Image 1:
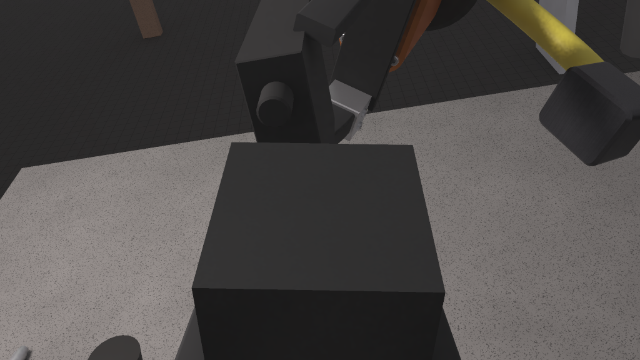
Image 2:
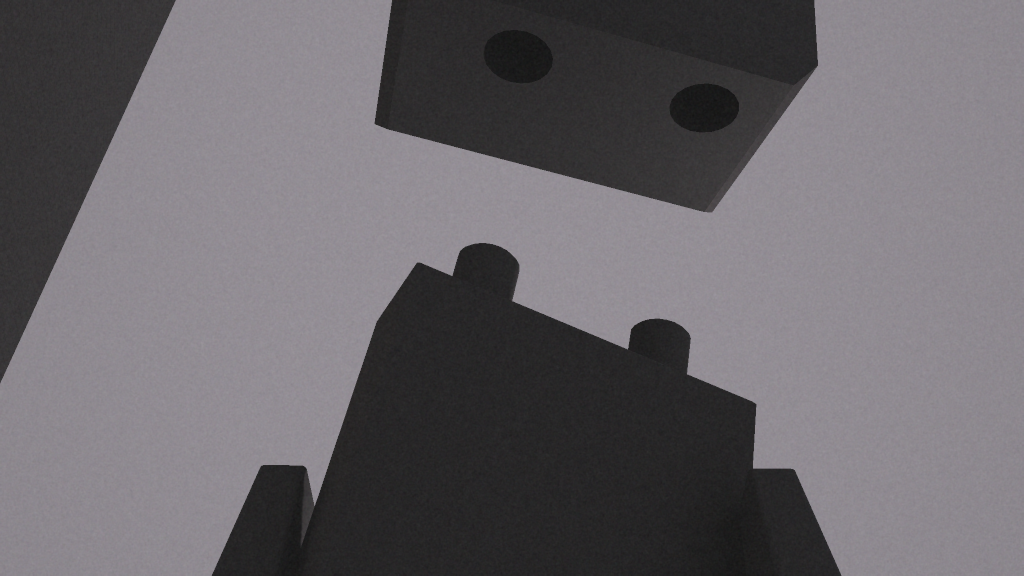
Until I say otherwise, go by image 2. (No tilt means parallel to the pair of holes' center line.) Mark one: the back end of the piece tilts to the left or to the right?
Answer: left
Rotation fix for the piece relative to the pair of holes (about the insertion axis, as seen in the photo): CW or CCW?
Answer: CCW
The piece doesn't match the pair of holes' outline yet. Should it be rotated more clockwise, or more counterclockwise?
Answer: It should be rotated more counterclockwise.
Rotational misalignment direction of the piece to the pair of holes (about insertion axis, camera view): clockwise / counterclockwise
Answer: clockwise
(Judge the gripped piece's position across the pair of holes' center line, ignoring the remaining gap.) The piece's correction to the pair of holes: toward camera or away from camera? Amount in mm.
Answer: Toward camera, 16.8 mm.
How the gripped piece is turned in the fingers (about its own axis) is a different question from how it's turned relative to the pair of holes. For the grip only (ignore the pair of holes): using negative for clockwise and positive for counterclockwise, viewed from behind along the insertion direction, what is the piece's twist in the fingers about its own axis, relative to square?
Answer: -25°
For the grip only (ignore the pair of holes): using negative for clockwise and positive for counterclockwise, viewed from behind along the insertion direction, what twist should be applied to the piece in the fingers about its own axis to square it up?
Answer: 25°
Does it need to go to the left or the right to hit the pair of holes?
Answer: right
